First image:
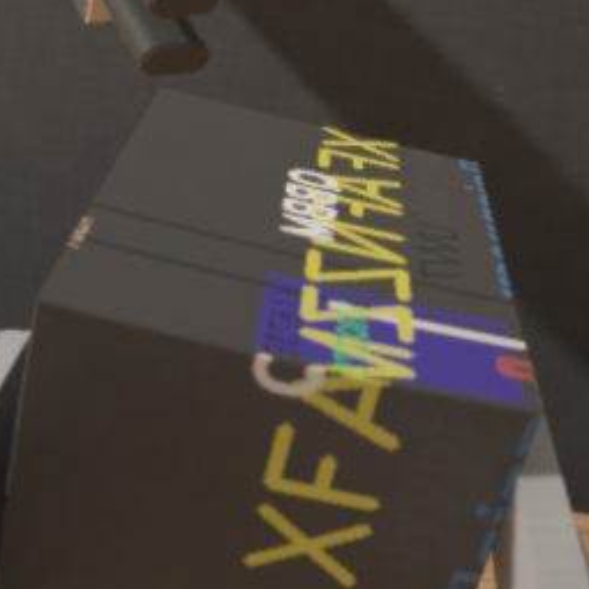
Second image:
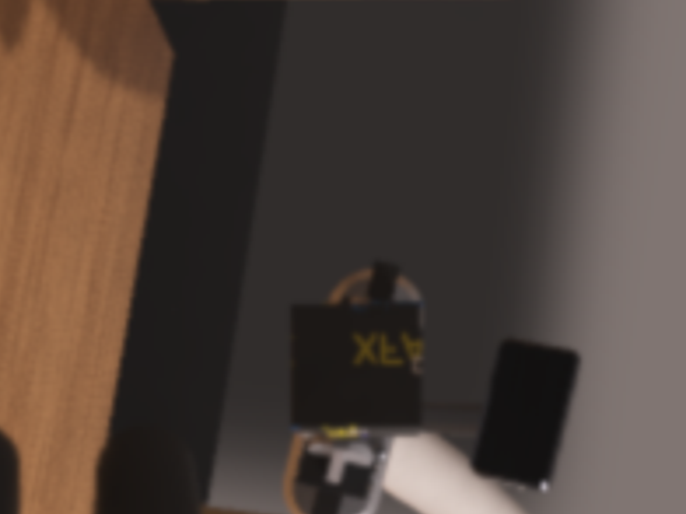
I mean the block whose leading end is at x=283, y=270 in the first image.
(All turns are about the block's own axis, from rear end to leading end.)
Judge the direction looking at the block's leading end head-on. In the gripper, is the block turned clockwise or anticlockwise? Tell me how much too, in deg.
14 degrees anticlockwise
